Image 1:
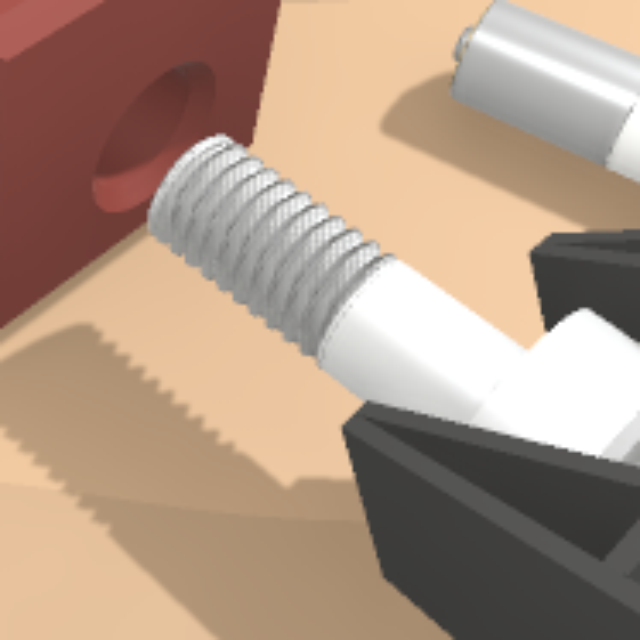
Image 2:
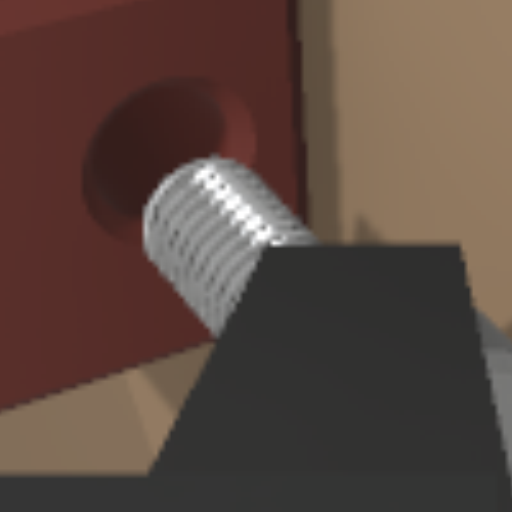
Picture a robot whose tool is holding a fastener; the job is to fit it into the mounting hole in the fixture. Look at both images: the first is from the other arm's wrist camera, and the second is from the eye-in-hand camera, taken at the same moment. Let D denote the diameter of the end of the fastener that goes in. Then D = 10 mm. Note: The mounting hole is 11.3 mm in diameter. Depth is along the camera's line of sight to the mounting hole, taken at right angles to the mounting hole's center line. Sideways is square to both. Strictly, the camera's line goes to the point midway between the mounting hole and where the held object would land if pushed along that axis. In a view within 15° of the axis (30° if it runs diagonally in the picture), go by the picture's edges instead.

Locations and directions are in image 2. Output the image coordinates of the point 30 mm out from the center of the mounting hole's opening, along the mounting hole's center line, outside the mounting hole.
(353, 362)
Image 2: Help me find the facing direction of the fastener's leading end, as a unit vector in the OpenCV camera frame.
[-0.50, -0.39, 0.78]
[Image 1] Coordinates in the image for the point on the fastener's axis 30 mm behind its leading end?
(515, 430)
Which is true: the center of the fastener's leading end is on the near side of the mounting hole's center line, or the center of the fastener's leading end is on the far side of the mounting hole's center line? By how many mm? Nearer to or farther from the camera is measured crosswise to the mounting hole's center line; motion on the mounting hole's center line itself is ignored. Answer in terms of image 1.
near side, 1.1 mm
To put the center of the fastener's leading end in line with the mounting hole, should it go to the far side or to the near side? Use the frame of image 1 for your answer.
far side
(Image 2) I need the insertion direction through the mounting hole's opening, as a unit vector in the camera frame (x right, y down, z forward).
[-0.50, -0.38, 0.78]
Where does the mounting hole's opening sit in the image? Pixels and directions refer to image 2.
(169, 161)
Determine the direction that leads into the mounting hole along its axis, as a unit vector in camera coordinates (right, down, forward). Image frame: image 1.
[-0.68, -0.53, 0.50]
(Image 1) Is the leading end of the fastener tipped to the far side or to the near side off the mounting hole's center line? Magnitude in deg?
far side, 0.4°
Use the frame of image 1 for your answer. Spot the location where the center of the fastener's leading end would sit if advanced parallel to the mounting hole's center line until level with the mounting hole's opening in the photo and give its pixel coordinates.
(140, 149)
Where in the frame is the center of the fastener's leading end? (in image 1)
(188, 185)
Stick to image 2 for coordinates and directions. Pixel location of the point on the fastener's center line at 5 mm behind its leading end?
(229, 245)
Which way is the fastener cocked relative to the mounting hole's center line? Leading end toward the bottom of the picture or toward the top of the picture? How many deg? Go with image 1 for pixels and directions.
up, 0.5°
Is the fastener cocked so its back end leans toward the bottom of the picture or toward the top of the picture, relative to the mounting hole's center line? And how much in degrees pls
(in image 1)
down, 0.5°
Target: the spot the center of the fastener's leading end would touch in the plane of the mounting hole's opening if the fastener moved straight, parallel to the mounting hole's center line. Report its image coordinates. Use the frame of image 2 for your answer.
(172, 182)
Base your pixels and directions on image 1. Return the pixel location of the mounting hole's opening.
(156, 138)
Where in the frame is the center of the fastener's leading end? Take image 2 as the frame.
(200, 213)
